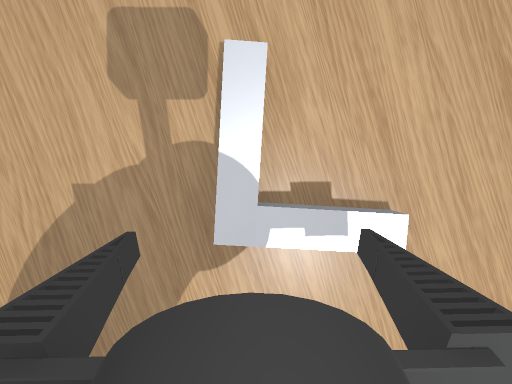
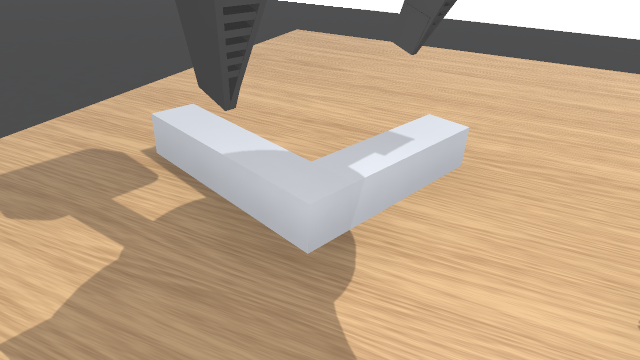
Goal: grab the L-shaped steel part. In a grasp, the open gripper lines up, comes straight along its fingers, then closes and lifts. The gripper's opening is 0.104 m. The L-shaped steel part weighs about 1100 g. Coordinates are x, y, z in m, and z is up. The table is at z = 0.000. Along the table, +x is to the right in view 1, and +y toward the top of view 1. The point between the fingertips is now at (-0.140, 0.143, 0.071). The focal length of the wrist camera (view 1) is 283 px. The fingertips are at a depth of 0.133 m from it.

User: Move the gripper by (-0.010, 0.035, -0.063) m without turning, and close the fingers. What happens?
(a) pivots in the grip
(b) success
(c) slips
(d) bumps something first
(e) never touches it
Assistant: b

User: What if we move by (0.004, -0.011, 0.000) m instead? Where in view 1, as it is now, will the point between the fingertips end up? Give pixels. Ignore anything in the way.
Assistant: (258, 265)

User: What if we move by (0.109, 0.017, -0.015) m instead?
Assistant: (455, 202)

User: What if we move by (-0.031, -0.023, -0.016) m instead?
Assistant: (190, 279)

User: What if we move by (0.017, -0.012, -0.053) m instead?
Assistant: (274, 240)
